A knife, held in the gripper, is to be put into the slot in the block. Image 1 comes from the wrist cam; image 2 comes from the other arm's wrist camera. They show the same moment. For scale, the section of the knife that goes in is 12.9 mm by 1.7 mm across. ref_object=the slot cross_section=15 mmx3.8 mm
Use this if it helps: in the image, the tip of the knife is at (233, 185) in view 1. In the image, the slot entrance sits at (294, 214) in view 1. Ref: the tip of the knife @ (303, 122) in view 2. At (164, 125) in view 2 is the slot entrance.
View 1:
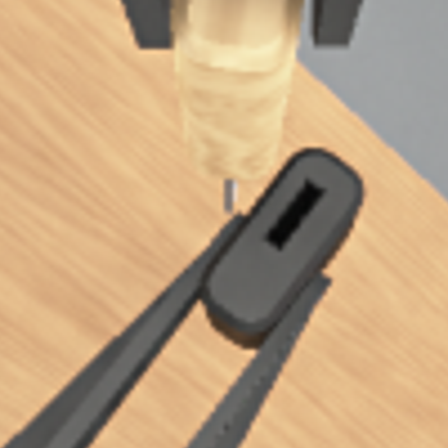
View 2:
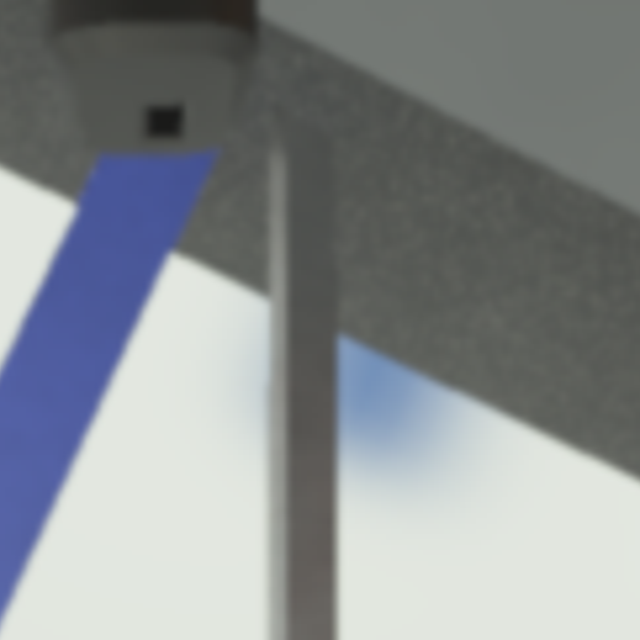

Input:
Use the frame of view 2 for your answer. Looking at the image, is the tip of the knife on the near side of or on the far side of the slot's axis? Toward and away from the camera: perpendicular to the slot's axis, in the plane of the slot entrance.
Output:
near side
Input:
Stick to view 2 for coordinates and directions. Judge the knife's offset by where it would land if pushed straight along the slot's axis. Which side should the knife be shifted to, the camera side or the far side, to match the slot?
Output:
The far side, 2 mm.
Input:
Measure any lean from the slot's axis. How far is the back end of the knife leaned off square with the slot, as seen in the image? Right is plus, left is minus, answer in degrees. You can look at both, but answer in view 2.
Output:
-2°
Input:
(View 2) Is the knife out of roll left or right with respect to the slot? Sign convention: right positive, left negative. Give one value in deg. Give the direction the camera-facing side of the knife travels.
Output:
-28
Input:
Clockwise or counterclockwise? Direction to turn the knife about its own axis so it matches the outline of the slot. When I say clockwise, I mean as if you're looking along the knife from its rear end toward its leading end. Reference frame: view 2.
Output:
clockwise
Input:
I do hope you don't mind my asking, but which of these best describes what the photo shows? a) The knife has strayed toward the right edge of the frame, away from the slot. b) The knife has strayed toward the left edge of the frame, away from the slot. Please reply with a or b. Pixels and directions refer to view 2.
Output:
a
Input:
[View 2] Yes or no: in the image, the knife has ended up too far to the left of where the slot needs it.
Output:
No
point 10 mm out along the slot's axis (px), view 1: (296, 203)
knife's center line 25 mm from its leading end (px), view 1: (234, 158)
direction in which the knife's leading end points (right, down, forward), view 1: [-0.08, 0.13, 0.99]
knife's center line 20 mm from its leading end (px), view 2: (304, 327)
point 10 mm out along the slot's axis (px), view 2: (166, 224)
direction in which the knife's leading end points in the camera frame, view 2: [0.01, -0.98, 0.19]
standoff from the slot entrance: 1 mm
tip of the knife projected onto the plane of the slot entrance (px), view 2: (303, 115)
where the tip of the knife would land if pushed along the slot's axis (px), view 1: (233, 186)
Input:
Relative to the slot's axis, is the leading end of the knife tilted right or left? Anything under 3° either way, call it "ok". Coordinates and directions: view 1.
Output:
ok
